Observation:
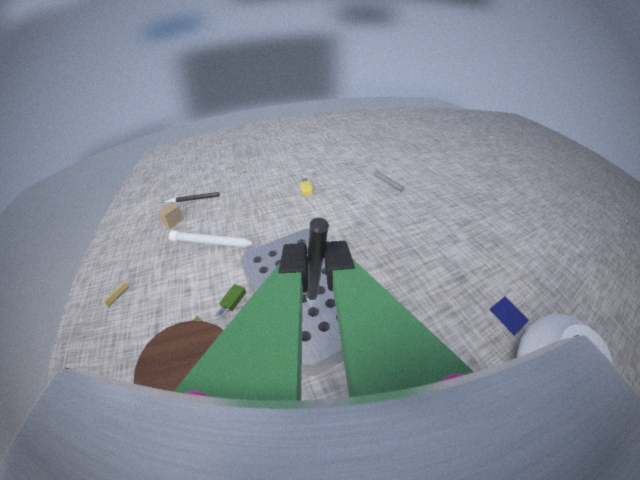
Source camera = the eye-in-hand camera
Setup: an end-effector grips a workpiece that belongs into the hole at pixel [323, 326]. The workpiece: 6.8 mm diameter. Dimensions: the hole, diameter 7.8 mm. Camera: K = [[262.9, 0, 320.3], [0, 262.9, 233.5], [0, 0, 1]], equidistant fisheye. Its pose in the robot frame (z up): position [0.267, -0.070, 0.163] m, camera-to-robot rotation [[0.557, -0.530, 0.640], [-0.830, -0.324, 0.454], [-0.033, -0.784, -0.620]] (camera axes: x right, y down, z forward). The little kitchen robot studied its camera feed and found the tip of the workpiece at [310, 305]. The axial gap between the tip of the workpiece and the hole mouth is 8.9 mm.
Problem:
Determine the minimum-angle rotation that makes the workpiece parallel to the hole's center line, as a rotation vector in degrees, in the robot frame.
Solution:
[-14, 10, 0]
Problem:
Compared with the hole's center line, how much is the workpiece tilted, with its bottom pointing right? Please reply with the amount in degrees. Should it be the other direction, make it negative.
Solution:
-5
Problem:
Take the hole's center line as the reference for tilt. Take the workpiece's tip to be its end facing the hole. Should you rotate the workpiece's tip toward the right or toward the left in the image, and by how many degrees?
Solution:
Toward the right, 5°
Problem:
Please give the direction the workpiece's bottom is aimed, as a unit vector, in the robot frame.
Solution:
[0.18, 0.24, -0.95]
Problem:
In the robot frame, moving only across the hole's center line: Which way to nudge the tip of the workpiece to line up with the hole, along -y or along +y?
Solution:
-y
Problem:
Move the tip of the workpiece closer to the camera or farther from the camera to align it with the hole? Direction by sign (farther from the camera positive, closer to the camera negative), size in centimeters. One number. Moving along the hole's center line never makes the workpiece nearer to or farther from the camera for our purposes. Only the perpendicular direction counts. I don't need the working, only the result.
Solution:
-1.09
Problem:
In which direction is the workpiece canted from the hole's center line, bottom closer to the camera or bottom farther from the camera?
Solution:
Farther
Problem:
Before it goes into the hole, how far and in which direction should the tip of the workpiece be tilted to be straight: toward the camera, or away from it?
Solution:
17° toward the camera
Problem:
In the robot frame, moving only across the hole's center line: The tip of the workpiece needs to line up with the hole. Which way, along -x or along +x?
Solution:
-x
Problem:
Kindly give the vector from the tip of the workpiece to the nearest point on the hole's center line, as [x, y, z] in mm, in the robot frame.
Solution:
[-4.1, -12.5, 0.0]
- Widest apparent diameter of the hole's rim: 12 px
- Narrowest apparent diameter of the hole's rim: 10 px
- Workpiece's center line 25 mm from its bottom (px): [312, 290]
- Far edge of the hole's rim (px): [323, 321]
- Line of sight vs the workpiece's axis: 20°
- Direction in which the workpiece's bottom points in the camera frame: [-0.07, 0.57, 0.82]
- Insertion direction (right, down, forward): [0.03, 0.78, 0.62]
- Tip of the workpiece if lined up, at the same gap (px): [323, 319]
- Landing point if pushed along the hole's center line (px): [311, 313]
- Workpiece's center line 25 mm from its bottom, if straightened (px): [307, 279]
